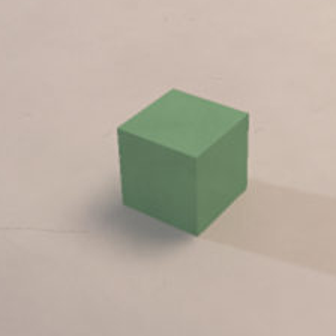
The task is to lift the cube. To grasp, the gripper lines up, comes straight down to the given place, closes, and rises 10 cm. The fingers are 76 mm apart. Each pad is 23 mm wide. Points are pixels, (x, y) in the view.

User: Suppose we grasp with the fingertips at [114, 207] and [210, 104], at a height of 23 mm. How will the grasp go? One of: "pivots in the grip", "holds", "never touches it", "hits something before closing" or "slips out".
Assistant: holds
